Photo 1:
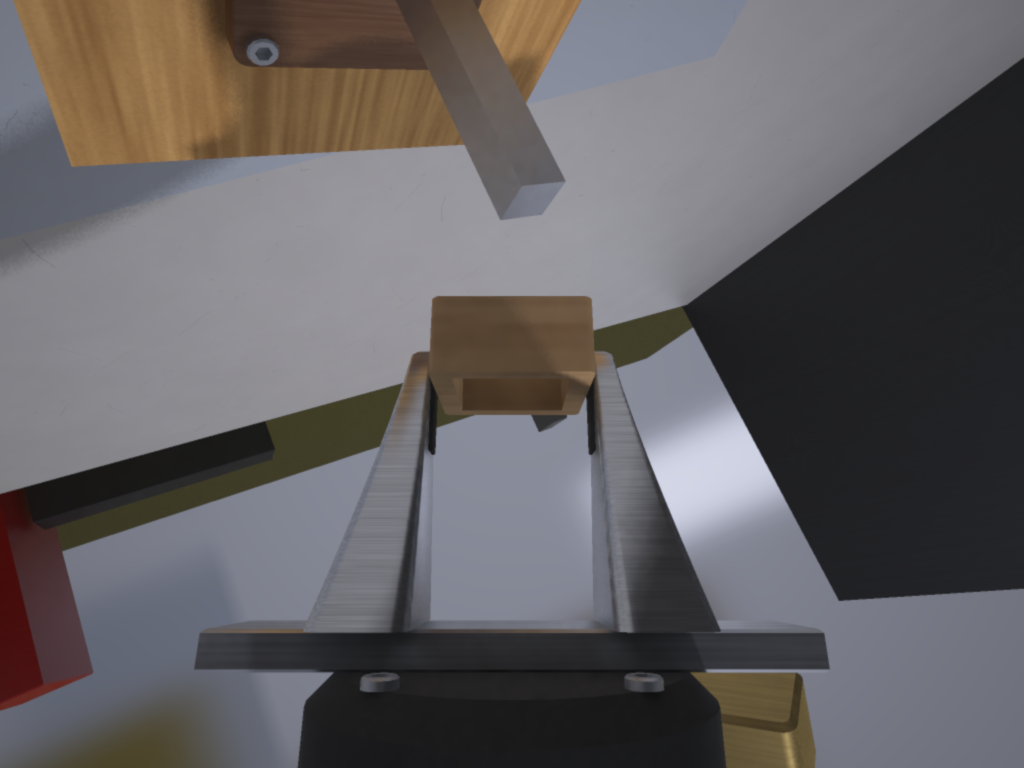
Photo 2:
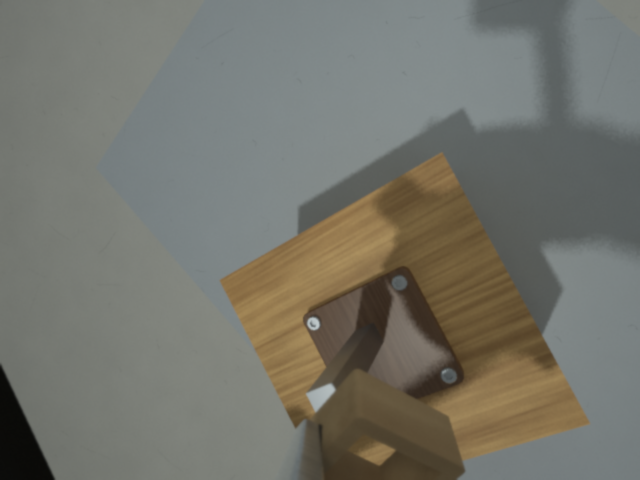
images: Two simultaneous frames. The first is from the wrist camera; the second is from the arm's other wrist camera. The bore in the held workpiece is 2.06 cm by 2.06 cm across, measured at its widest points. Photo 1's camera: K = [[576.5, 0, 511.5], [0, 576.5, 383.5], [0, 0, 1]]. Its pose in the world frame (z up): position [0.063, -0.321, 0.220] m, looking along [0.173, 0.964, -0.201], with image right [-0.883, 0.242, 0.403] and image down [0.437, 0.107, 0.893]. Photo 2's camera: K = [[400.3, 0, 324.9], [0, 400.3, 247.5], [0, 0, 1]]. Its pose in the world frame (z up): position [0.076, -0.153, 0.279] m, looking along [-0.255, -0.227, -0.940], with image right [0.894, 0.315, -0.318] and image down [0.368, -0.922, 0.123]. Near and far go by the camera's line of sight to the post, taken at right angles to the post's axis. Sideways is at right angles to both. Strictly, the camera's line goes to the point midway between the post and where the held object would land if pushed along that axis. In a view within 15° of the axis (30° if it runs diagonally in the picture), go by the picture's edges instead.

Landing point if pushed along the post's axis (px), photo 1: (479, 257)
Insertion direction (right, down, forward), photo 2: [0.32, -0.12, 0.94]

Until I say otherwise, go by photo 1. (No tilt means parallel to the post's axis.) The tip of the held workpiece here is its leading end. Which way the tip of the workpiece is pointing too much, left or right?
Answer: It points too much to the right.

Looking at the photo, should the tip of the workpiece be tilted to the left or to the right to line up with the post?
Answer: To the left.
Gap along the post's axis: 0.0164 m

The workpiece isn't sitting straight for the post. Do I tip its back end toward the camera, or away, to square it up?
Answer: Away
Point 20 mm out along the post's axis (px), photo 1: (579, 296)
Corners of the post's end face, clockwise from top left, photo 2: (305, 393), (331, 382), (346, 411), (320, 421)
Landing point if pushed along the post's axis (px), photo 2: (382, 396)
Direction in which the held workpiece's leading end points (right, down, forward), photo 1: [0.00, -0.95, 0.31]
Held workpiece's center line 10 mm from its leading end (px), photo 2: (373, 463)

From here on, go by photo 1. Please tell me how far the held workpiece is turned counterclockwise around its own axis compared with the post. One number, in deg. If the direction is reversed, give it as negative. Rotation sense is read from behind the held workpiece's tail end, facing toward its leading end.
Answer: 25

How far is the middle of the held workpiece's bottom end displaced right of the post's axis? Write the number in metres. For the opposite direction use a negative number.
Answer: -0.0137

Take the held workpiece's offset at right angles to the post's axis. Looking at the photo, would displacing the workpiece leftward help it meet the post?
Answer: No
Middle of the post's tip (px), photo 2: (326, 402)
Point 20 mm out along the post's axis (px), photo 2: (301, 440)
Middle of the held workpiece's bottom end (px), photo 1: (511, 327)
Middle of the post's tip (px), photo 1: (532, 201)

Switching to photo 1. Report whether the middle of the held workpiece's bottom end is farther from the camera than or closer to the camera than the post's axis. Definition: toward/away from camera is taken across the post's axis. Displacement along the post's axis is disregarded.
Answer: Farther
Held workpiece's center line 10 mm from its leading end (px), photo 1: (511, 375)
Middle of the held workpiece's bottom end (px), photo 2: (370, 427)

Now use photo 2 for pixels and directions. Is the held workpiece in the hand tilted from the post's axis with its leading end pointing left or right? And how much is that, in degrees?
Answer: Left, 22°

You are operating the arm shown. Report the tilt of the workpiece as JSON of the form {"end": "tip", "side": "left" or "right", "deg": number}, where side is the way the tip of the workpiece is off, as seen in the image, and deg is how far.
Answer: {"end": "tip", "side": "left", "deg": 22}
